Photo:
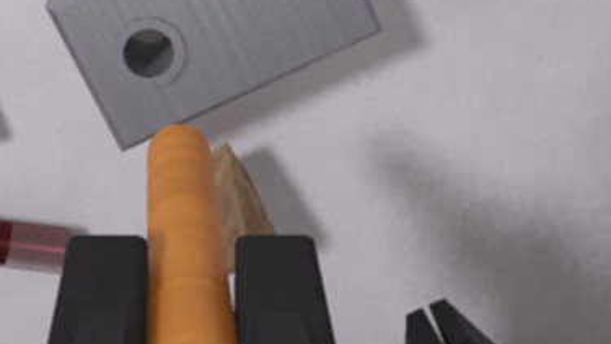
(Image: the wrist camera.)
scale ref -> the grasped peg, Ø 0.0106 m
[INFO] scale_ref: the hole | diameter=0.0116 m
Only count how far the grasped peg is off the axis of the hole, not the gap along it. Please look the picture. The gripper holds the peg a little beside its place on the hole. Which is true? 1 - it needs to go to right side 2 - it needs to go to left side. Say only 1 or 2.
2
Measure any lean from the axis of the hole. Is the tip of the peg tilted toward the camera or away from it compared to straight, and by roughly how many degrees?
Toward the camera, 2°
